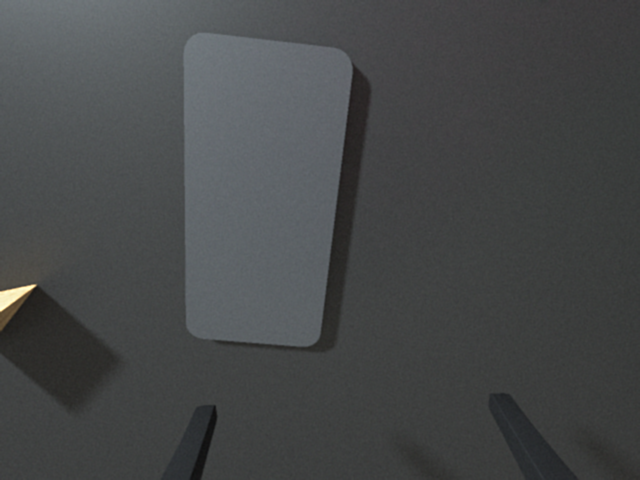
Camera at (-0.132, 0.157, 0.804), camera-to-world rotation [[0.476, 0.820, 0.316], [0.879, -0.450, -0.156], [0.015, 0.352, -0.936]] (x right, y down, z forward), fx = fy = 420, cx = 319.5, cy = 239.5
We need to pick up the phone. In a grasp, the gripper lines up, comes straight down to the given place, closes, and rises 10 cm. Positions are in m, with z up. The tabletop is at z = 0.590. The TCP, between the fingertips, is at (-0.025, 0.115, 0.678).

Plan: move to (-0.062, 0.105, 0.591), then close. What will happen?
A finger hits the phone on the way in.

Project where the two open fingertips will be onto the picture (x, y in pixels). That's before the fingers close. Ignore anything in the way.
(198, 255) and (386, 248)

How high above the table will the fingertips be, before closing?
0.001 m

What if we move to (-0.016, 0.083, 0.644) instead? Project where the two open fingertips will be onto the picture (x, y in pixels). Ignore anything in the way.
(186, 397) and (404, 388)

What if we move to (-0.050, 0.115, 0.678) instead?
(178, 363) and (465, 351)
